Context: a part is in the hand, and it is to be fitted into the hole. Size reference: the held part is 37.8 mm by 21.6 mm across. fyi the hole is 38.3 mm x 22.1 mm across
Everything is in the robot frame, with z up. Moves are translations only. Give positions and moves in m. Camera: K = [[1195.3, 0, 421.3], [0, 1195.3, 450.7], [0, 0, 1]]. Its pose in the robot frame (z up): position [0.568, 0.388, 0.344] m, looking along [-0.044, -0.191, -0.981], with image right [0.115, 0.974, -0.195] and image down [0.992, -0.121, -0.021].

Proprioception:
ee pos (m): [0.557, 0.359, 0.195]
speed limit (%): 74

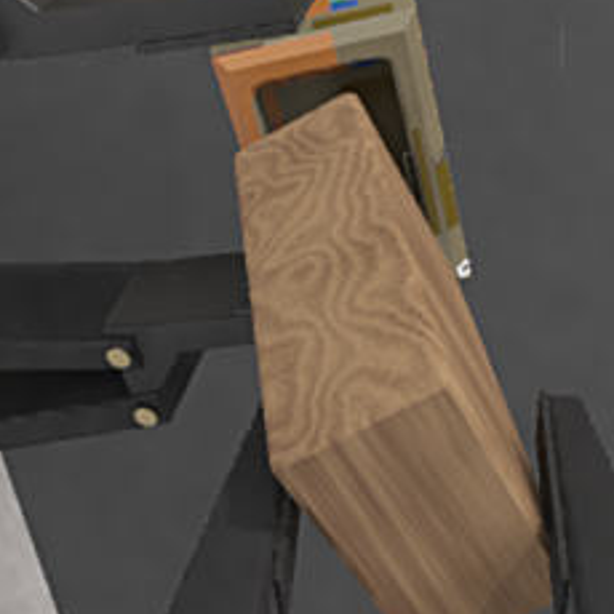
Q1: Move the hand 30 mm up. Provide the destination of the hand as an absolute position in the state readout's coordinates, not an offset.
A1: [0.557, 0.359, 0.225]
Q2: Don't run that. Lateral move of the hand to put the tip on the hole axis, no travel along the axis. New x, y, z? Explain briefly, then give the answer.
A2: Now at [0.557, 0.359, 0.195]
Move by [-0.002, 0.001, 0.001]
x: 0.557 - 0.002 = 0.555
y: 0.359 + 0.001 = 0.360
z: 0.195 + 0.001 = 0.196
Answer: [0.555, 0.360, 0.196]
